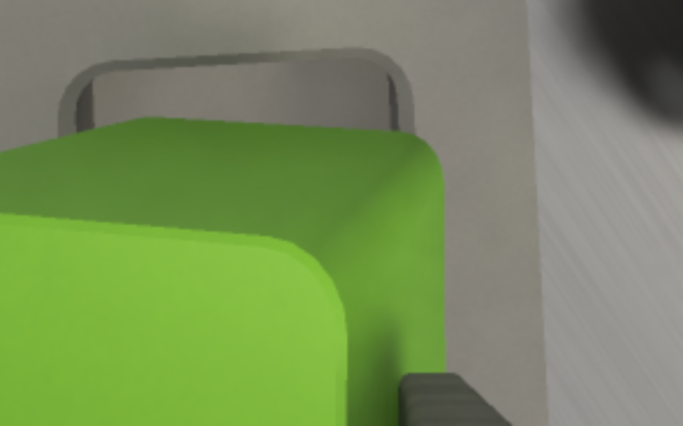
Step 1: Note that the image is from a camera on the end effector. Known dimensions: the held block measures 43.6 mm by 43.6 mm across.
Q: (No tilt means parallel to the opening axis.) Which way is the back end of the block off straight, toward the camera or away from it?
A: Toward the camera, by 14°.
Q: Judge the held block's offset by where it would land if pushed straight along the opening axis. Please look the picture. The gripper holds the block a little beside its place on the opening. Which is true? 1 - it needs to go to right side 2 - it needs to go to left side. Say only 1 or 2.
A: 2
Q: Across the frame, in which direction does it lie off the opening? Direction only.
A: right
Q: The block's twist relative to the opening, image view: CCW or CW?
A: CW
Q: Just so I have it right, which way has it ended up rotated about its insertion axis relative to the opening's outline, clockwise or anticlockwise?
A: Clockwise
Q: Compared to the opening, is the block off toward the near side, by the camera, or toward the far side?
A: Toward the far side, 3.3 mm.
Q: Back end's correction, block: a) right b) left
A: a
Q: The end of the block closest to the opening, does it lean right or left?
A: It leans right.
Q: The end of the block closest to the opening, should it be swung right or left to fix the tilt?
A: It should be swung left.
